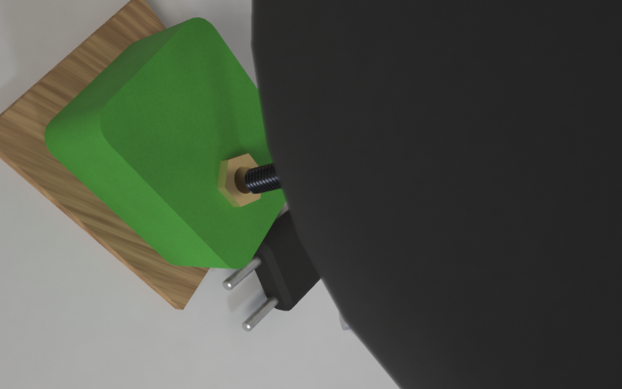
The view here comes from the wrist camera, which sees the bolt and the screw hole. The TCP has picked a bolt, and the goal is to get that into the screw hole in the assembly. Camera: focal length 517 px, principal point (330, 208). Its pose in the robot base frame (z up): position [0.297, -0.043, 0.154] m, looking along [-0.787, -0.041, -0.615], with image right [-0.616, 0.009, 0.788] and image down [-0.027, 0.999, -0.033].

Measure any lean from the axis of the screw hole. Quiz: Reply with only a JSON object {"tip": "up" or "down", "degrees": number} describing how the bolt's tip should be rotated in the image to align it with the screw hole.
{"tip": "up", "degrees": 6}
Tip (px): (253, 181)
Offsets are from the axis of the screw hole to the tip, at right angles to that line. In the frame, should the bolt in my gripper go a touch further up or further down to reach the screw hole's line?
up
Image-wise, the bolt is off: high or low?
Low
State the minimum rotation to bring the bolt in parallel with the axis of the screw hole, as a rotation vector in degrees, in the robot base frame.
[-6, 0, 0]
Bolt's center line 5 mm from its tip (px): (264, 178)
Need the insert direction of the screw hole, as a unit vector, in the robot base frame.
[0.00, 0.00, -1.00]
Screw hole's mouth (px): (244, 179)
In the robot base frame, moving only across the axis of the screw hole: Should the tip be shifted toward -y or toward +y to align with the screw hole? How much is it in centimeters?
-y, 0.07 cm
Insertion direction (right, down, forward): [-0.79, 0.03, 0.61]
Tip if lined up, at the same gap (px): (252, 179)
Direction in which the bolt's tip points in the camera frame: [-0.78, 0.14, 0.61]
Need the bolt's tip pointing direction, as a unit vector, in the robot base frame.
[0.00, 0.10, -0.99]
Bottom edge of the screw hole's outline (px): (246, 193)
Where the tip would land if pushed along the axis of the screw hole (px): (245, 182)
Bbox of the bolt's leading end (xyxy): [243, 169, 262, 194]
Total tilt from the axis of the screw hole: 6°
